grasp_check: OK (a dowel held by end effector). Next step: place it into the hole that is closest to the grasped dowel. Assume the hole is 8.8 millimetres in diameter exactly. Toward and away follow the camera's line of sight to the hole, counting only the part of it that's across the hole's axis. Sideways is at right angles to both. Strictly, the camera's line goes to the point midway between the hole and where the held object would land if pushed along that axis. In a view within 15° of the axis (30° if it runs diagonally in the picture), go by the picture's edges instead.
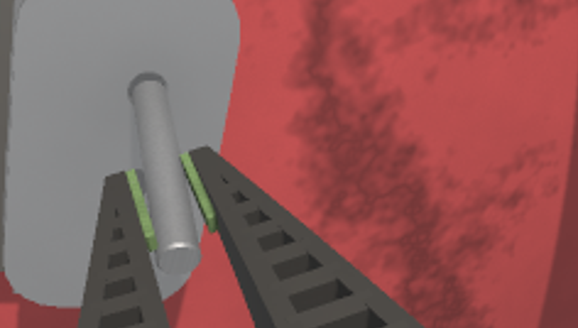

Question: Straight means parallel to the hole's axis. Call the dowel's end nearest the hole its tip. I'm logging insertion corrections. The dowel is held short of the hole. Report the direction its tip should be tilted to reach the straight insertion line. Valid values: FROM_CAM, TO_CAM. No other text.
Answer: FROM_CAM
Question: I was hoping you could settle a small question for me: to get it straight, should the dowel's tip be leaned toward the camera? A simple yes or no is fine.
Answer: No
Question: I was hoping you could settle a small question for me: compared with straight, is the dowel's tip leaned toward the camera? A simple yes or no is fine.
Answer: Yes
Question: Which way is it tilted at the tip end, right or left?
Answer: right
